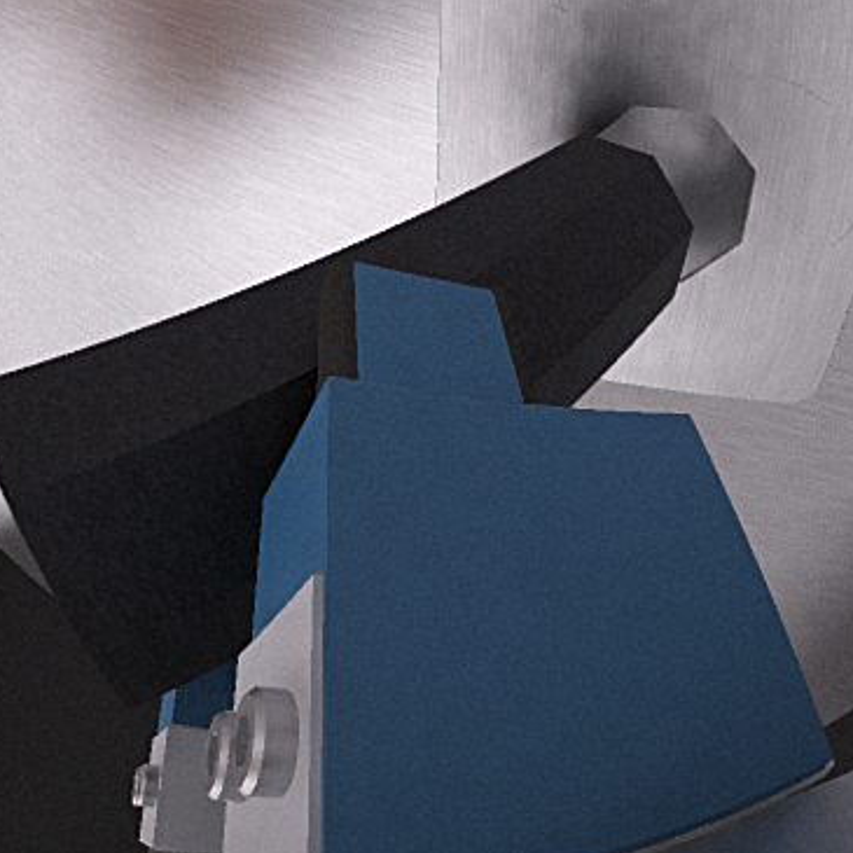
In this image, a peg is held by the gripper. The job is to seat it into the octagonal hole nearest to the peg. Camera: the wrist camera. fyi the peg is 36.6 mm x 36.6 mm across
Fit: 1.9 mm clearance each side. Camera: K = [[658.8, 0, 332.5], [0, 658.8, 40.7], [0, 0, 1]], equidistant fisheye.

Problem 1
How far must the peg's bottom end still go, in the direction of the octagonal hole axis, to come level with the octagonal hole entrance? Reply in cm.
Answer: 1.82 cm

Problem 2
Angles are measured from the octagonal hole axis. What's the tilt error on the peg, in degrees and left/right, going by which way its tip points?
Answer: 21.2° right

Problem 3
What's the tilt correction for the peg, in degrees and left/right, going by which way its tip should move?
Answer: 21.2° left

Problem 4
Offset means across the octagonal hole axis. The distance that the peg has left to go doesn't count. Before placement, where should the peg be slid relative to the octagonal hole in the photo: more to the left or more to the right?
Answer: It should be slid more to the right.

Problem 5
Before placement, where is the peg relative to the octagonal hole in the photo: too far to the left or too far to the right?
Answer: It's too far to the left.

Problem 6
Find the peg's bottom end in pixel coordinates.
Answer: [600, 230]

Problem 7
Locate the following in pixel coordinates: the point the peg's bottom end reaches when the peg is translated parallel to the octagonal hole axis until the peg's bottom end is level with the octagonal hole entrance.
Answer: [610, 193]
